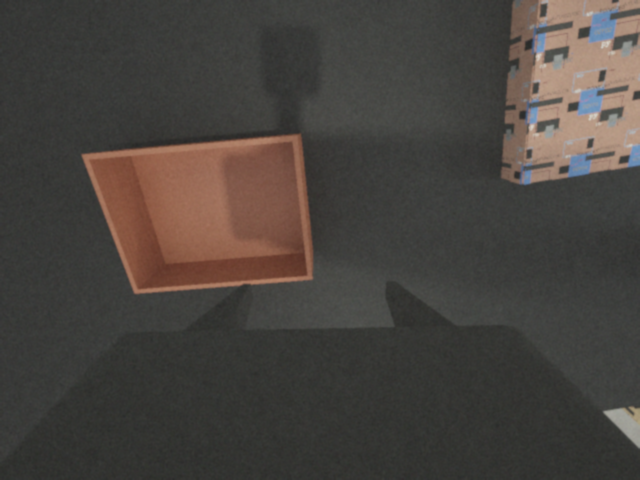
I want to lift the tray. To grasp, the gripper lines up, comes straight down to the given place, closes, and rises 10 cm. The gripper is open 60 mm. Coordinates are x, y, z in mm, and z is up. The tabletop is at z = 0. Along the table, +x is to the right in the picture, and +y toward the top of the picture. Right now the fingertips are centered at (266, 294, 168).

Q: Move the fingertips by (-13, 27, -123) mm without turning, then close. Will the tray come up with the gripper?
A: Yes

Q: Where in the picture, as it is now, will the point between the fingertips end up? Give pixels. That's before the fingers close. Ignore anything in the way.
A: (301, 180)

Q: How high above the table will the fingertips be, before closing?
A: 46 mm
